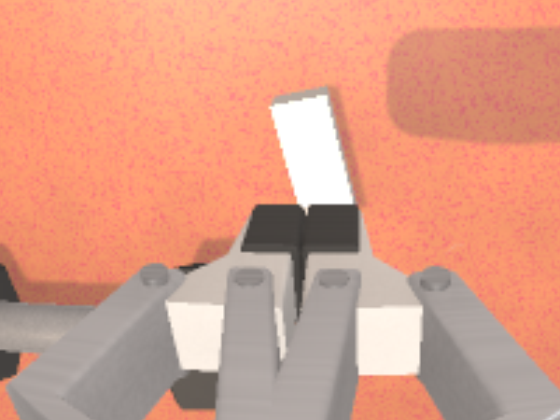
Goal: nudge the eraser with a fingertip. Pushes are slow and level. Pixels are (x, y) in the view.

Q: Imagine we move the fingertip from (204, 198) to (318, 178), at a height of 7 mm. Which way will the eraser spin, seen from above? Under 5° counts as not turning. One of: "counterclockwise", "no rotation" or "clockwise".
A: counterclockwise
